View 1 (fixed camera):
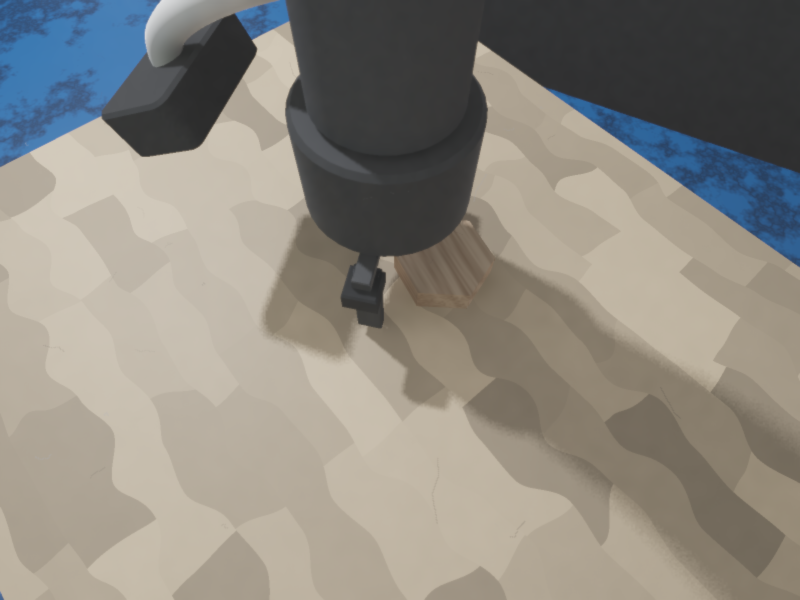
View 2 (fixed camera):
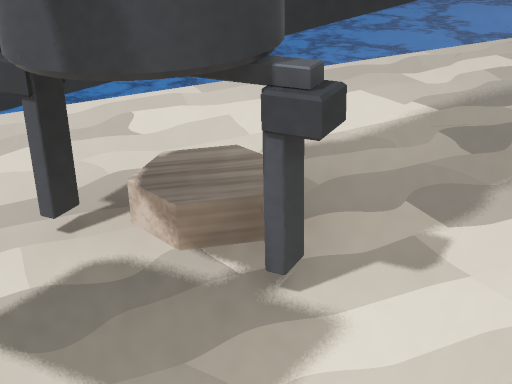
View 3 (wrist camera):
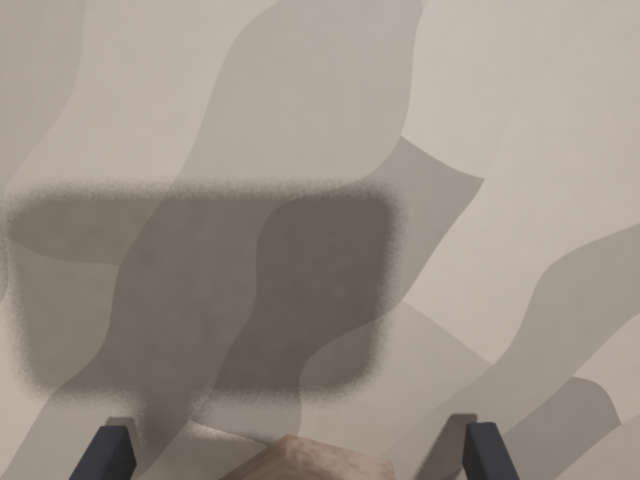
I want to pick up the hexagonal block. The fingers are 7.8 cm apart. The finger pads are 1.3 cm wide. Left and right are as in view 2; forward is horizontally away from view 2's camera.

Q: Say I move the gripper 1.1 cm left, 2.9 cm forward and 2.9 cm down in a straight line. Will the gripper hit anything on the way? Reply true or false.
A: true
